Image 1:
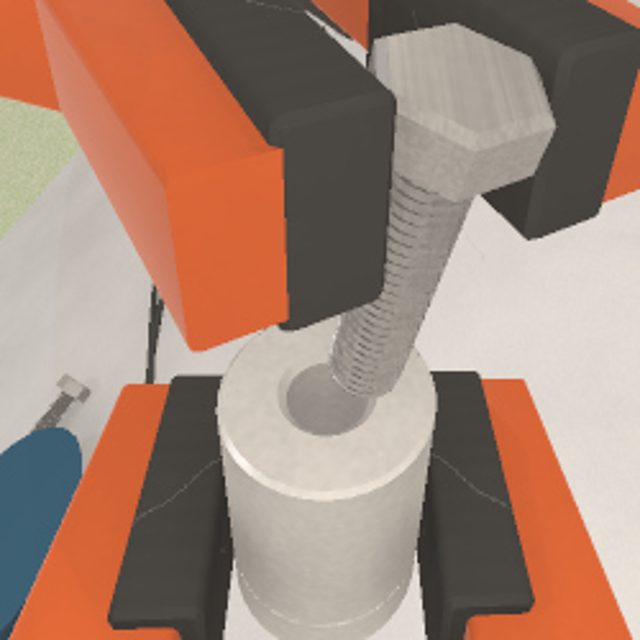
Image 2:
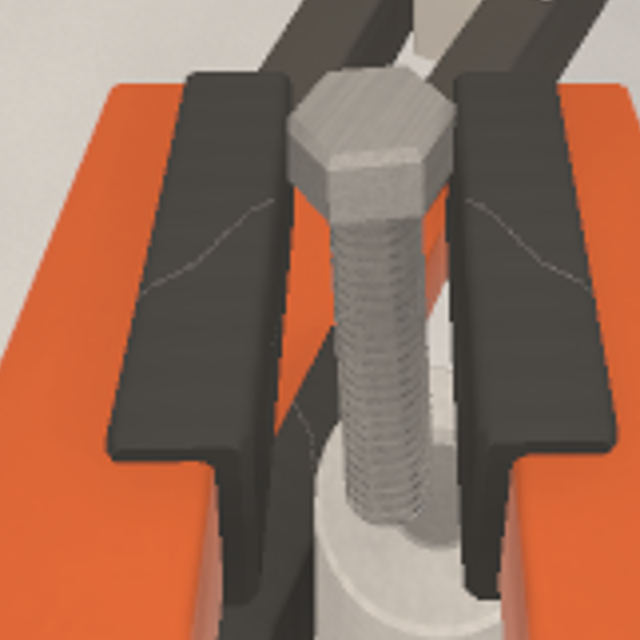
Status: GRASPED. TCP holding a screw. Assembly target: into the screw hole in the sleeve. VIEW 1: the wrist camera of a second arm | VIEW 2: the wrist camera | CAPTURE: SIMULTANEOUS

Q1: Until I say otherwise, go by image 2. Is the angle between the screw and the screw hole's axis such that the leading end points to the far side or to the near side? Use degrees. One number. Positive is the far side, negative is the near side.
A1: -11.0

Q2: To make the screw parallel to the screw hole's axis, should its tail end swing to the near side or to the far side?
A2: Near side

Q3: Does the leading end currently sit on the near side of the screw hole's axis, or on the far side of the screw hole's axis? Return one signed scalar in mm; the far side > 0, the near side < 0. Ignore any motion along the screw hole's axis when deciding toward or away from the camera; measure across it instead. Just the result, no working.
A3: -1

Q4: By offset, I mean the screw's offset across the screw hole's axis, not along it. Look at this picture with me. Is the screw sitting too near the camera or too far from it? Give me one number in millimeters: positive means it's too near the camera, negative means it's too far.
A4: +1 mm

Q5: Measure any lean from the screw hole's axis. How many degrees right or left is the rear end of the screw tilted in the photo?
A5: 4.4° left.

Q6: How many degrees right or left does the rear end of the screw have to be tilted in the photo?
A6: 4.4° right.

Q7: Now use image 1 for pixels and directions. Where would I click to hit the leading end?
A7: [364, 364]

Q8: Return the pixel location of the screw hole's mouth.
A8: [327, 390]

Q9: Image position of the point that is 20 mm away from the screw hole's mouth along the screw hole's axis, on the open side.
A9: [330, 184]

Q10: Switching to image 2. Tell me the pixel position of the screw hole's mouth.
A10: [439, 486]

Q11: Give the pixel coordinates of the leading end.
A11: [389, 487]

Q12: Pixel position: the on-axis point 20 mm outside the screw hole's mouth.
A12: [452, 290]

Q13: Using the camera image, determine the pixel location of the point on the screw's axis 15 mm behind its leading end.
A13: [380, 302]

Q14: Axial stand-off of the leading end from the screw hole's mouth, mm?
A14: 1 mm

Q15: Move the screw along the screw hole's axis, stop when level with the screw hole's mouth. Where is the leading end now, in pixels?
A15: [389, 493]

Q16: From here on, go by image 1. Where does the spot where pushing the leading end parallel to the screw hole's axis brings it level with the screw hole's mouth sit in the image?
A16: [364, 370]
